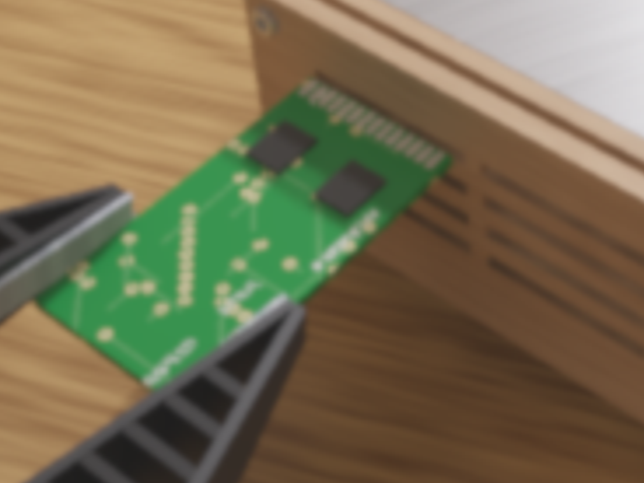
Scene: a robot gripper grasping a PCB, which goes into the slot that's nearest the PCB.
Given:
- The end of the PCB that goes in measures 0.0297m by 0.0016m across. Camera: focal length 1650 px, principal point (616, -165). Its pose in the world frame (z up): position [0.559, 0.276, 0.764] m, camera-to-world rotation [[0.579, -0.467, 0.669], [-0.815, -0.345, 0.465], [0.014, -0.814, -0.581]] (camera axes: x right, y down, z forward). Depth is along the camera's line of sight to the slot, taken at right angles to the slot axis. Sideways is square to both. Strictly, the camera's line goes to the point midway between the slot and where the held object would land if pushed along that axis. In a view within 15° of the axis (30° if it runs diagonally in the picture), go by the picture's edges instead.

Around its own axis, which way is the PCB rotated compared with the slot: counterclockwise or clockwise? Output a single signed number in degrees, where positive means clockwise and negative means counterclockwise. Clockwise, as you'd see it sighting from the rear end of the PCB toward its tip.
0
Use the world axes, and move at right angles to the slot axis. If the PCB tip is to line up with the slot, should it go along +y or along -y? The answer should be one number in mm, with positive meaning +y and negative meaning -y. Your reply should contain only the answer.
-0.2
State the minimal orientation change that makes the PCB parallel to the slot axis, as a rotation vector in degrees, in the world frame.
[0, 0, 0]
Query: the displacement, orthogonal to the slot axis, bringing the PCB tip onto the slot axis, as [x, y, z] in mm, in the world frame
[0.0, -0.2, -0.6]
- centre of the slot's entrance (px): (388, 116)
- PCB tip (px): (381, 118)
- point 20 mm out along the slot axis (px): (298, 195)
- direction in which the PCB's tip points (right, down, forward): [0.58, -0.47, 0.67]
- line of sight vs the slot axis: 60°
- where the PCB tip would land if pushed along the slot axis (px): (387, 113)
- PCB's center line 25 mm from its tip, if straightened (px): (265, 218)
